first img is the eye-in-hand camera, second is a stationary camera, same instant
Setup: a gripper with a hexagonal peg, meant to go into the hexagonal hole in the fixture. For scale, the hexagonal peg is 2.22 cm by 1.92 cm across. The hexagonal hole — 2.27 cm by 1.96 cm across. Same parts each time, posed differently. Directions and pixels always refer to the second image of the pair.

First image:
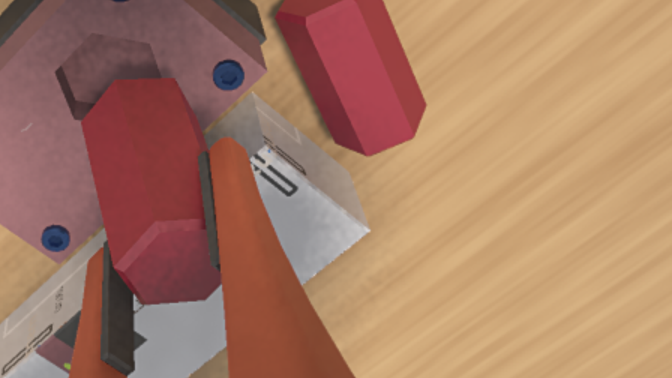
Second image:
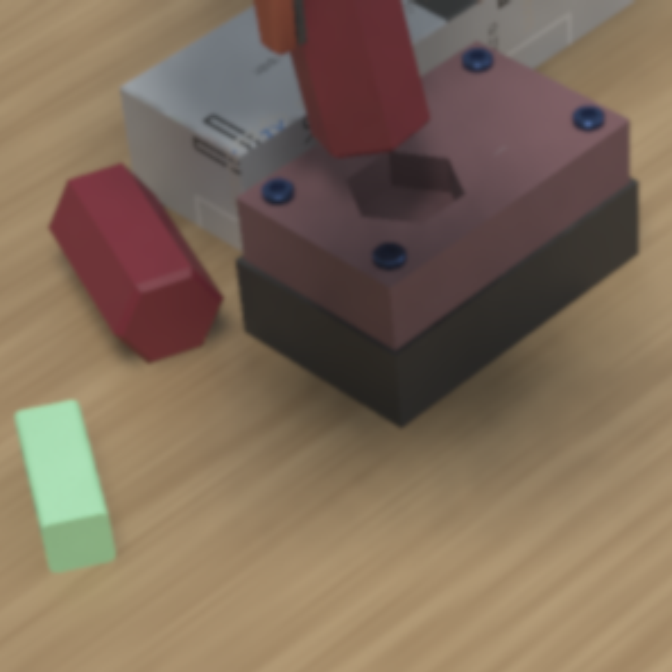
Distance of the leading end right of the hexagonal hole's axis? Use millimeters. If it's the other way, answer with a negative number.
-5.1

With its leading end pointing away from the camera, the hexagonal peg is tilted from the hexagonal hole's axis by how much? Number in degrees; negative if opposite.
-11

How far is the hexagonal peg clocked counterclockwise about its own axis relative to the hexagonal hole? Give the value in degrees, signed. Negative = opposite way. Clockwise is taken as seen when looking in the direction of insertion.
7

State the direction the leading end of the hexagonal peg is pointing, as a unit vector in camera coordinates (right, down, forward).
[0.20, 0.79, 0.58]

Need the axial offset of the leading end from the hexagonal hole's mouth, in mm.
11.4

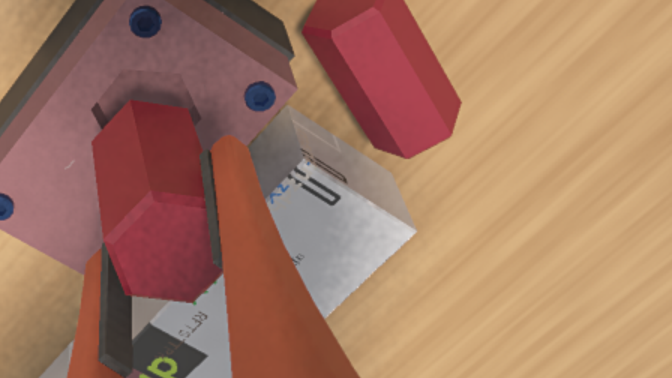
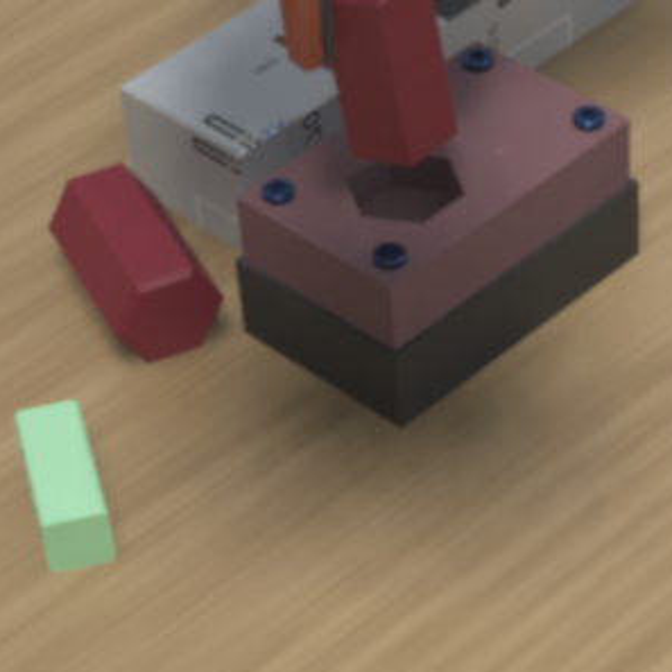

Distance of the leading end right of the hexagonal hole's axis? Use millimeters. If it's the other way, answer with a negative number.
0.0

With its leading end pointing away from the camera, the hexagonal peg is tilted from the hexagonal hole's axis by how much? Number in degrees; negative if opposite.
5

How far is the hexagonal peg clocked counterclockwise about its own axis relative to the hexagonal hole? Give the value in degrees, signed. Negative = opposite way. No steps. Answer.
-6

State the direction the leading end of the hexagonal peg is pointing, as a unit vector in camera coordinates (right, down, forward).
[0.12, 0.61, 0.78]

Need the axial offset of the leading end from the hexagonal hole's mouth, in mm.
12.6
